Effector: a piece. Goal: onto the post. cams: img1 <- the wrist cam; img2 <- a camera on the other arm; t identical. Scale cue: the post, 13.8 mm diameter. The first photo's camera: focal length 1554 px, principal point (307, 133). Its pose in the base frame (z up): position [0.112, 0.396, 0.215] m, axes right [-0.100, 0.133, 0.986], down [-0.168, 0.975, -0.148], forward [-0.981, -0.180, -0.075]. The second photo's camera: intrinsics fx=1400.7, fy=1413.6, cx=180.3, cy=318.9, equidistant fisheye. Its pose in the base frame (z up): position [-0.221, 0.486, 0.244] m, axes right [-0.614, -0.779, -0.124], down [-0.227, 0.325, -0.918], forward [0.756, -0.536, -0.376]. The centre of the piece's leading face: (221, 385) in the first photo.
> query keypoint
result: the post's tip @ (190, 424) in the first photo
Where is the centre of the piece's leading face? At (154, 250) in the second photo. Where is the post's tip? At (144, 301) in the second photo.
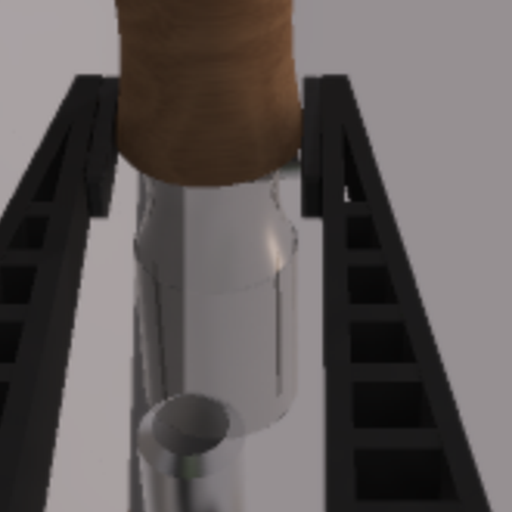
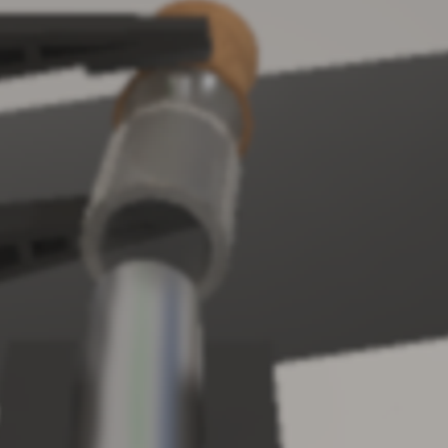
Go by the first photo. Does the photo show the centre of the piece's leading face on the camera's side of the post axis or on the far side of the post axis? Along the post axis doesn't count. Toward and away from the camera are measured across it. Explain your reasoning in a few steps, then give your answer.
The first photo: leading end at (221, 385), post at (190, 424)
The second photo: leading end at (154, 250), post at (144, 301)
Let g be the gap along the axis, d the offset away from the first photo's camera, and s the offset to the right in the first photo
s ≈ 4.2 mm
In the first photo it looks 4.5 mm out along the axis: 0.63 g + 0.77 d - 0.01 s = 4.5
In the second photo it looks 1.0 mm across the axis (right is positive): 0.99 d - 0.11 s = 1.0
Solving: g = 5.4 mm, d = 1.5 mm
Answer: Far side
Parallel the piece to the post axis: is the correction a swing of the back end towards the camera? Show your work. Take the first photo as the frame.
Leading end at (221, 385)
50 mm back along its center line: (206, 43)
If it were straight, that would be at (204, 69)
The difference has a component of 27.0 px away from the camera
At about 5.78 px/mm, that's 27.0 / 5.78 = 4.7 mm
Its back end leans asin(4.7 / 50) = 5° that way, so its leading end points towards the camera
Answer: Yes
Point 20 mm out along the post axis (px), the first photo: (182, 315)
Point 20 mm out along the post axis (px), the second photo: (148, 226)
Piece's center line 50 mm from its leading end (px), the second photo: (189, 93)
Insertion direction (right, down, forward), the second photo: [0.00, 0.52, -0.85]
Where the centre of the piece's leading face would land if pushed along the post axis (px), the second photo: (153, 271)
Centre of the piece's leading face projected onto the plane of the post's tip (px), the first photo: (223, 413)
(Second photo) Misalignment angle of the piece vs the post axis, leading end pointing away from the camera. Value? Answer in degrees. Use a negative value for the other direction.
+1
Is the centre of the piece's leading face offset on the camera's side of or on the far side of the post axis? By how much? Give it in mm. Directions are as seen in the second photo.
Camera's side, 4.4 mm
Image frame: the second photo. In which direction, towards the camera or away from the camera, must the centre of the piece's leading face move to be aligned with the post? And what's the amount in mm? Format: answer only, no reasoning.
Away, 4.4 mm
